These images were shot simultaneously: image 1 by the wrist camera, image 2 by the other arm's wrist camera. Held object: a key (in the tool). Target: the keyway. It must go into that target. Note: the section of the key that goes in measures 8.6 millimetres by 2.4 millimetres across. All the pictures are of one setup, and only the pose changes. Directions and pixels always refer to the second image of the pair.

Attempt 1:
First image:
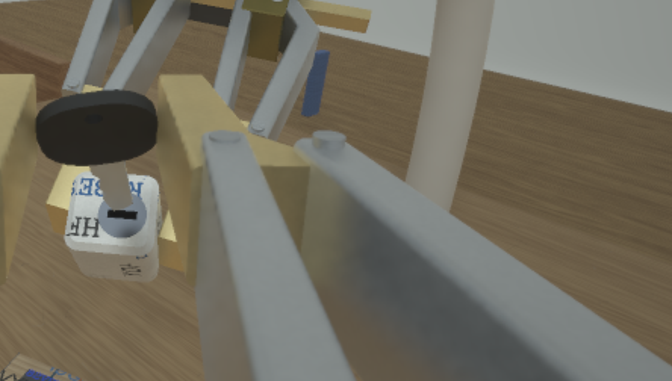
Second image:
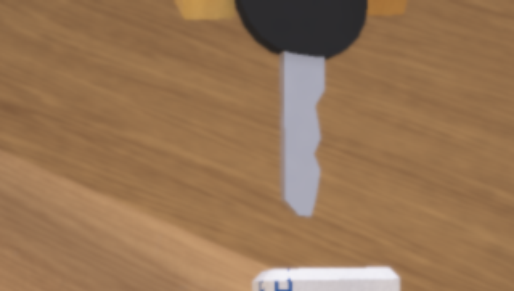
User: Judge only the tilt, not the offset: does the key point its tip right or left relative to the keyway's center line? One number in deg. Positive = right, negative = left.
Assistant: -1.1

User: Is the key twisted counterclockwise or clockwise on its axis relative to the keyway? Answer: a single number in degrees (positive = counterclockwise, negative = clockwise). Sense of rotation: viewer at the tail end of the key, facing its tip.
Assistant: 12.7

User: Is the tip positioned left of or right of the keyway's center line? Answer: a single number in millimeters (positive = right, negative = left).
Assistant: -0.2

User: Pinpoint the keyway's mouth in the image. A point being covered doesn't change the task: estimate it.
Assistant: (305, 270)

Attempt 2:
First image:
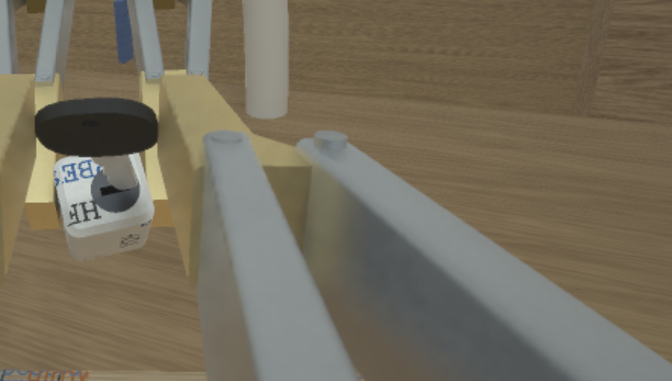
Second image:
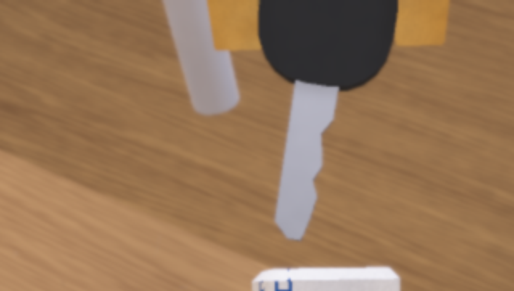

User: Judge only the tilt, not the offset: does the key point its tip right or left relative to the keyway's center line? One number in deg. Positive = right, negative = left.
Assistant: -10.0

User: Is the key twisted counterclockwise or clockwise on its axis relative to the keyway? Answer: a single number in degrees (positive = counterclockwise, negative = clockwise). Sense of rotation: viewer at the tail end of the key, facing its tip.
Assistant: -13.3

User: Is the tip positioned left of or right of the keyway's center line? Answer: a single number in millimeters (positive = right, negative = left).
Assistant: -2.1

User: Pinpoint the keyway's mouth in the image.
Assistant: (305, 270)

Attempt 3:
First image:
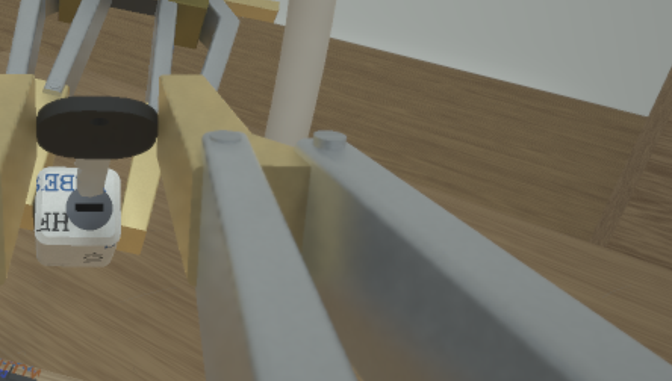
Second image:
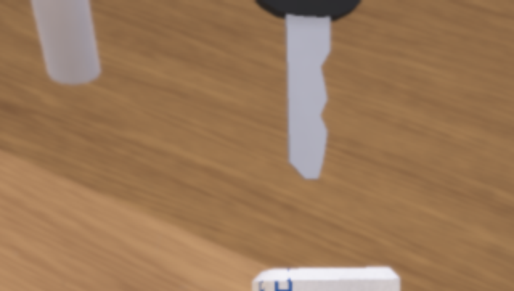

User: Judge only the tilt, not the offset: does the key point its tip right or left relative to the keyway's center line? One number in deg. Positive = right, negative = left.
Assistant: -0.1

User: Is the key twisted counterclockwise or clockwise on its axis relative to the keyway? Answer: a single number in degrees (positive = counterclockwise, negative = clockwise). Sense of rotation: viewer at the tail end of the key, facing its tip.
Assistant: 0.0

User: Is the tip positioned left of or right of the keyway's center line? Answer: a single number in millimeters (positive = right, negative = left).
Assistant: 1.5

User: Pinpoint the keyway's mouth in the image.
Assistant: (305, 270)

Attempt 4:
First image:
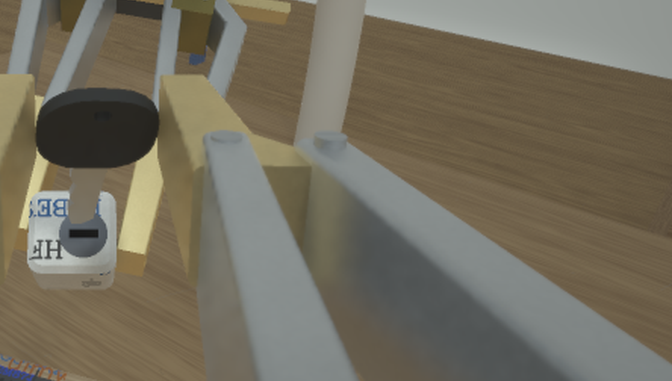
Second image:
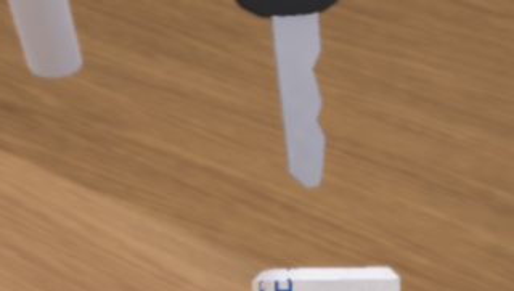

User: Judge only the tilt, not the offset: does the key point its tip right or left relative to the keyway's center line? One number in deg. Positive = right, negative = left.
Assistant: 5.1

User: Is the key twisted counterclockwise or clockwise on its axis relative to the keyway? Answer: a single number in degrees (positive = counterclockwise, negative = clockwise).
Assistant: 3.2

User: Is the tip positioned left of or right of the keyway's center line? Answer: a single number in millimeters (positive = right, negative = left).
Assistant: 1.7

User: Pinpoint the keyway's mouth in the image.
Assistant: (305, 270)
